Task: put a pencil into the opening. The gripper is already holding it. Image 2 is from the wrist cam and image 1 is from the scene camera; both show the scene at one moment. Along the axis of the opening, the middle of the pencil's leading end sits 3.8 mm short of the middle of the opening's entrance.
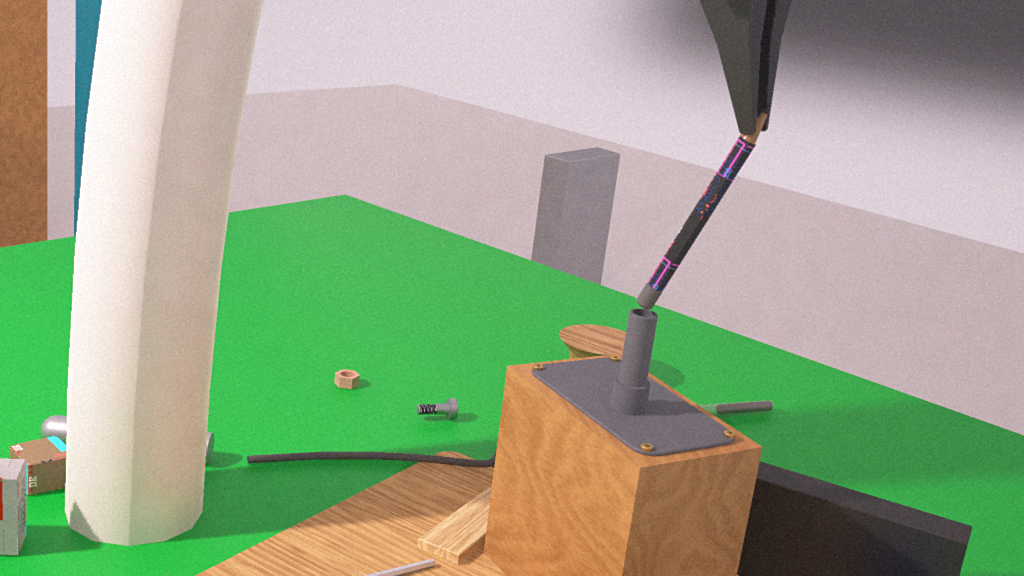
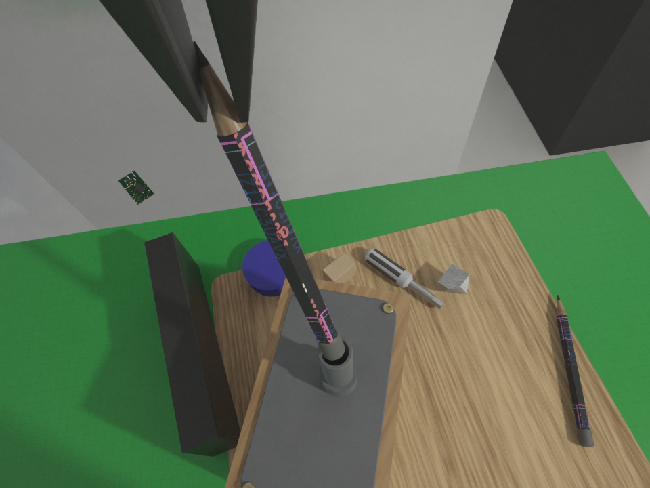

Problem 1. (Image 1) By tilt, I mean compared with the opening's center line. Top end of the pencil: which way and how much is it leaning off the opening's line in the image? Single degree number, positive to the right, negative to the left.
21.7°
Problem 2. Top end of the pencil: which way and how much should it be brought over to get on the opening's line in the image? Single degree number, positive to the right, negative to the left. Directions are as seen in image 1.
-21.7°
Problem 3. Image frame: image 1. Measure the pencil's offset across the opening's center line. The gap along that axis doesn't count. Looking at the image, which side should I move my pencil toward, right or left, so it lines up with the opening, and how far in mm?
Right, 0.8 mm
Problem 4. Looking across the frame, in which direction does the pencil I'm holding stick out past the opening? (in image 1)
To the left.
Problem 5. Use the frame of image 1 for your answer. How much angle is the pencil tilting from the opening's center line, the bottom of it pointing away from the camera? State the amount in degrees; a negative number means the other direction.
2.1
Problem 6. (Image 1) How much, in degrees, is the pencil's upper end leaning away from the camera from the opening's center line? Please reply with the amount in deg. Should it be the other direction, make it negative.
-2.1
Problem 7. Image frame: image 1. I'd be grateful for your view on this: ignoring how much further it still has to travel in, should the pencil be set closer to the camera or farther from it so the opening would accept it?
closer
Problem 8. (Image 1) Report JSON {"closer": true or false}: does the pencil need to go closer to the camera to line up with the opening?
{"closer": true}
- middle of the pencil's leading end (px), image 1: (643, 305)
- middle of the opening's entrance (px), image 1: (643, 313)
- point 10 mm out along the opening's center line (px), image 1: (646, 294)
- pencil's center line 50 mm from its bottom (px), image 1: (694, 223)
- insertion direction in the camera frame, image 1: [-0.12, 0.94, 0.31]
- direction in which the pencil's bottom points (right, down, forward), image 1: [-0.47, 0.81, 0.36]
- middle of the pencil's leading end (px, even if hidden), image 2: (334, 351)
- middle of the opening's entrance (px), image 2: (334, 351)
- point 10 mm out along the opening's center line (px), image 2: (333, 344)
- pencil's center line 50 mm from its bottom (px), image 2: (295, 265)
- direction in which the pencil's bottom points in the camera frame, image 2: [0.27, 0.72, 0.64]
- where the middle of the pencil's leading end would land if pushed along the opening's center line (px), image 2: (334, 354)
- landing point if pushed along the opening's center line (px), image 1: (642, 312)
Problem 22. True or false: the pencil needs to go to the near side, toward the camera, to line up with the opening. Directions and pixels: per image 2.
False
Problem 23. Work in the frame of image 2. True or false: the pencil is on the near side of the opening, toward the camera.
True
